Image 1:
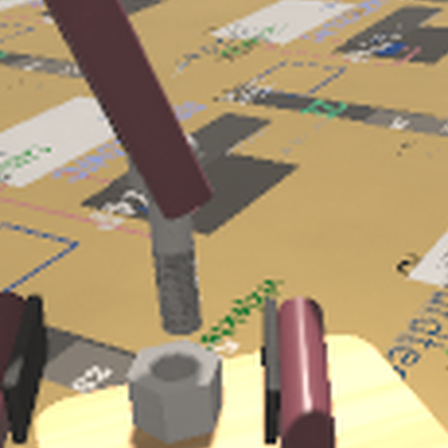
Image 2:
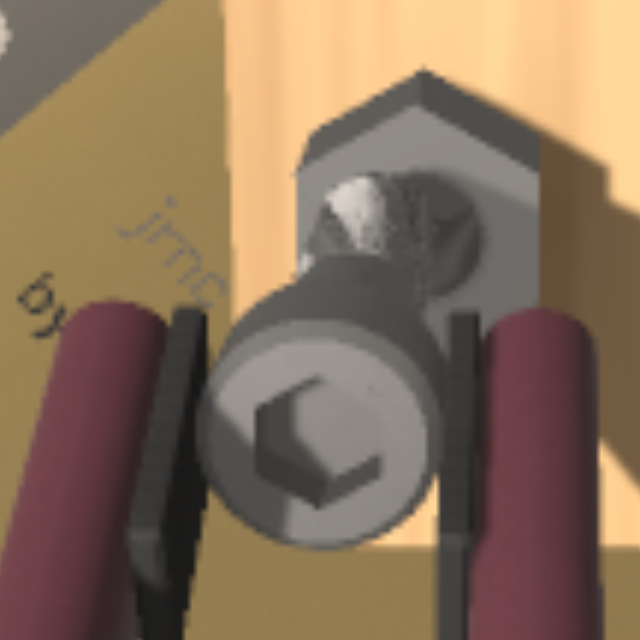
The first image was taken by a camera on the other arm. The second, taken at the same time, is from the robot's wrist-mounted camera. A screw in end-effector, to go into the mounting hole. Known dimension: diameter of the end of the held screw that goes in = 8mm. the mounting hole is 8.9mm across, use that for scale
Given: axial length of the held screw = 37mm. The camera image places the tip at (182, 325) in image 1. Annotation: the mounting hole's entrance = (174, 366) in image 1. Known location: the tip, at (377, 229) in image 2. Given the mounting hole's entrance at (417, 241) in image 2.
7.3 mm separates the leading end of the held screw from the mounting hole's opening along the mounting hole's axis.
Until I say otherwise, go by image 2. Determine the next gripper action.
Shift the screw 2.7 mm to the right and 2.4 mm further from the camera. Then push it straight in.
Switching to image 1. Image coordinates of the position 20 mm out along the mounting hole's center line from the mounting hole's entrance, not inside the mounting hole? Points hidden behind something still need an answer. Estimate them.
(164, 276)
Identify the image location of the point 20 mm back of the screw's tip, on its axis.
(171, 232)
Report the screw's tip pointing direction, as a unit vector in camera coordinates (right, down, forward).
[0.05, 0.85, 0.52]
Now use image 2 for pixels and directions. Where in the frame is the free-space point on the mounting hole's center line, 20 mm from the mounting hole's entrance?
(399, 334)
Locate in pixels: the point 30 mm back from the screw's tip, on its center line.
(332, 391)
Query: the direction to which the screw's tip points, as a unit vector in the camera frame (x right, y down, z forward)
[-0.01, -0.33, 0.94]
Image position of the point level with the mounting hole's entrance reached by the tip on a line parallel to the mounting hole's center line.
(385, 199)
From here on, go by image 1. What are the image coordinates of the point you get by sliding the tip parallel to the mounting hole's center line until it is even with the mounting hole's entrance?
(185, 356)
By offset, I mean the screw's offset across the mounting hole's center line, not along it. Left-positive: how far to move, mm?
2.4 mm
